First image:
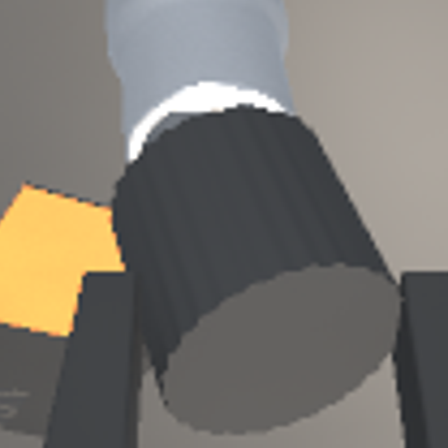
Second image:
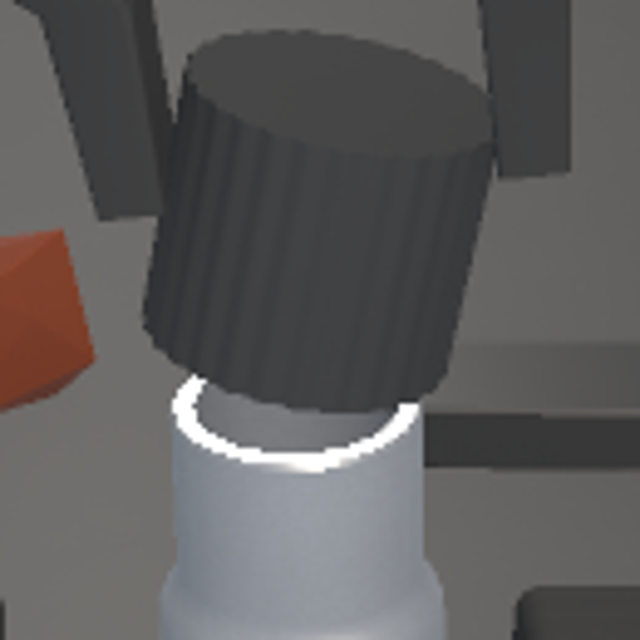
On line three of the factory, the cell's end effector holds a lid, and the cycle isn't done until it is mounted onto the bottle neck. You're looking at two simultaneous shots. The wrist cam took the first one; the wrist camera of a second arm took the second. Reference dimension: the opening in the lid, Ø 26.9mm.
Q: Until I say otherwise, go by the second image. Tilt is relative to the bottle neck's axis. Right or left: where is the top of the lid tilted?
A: right
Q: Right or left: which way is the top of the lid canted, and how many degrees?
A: Right, 12 degrees
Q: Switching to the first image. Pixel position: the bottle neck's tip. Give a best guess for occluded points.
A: (213, 150)
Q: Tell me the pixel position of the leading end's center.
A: (218, 189)
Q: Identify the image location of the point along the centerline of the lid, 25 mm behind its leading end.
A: (281, 341)
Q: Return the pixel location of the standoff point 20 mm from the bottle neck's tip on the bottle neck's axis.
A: (229, 266)
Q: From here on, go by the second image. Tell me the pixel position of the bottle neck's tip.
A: (295, 403)
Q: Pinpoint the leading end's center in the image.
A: (294, 338)
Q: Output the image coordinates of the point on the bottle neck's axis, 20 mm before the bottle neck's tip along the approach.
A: (291, 223)
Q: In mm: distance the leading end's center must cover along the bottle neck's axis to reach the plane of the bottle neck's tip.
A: 7.4 mm
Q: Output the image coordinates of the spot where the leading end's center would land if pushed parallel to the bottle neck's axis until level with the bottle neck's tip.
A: (295, 403)
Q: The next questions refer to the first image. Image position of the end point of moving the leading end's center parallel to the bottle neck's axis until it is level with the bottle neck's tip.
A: (213, 150)
